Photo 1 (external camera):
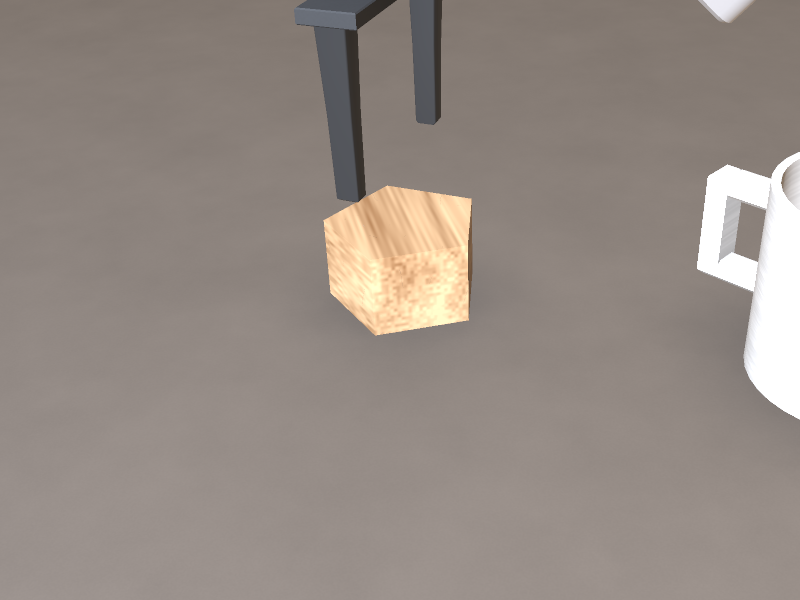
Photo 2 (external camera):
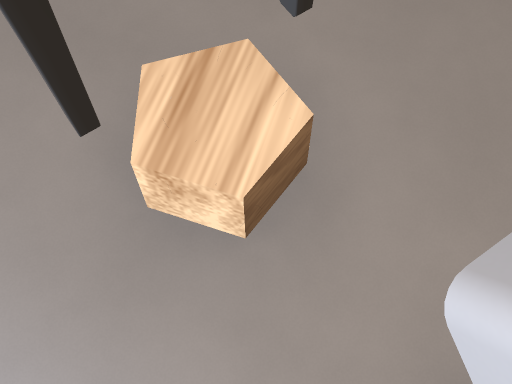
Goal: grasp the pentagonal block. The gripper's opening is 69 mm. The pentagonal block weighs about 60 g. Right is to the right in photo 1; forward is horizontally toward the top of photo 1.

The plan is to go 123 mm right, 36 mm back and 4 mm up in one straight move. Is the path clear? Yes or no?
Yes
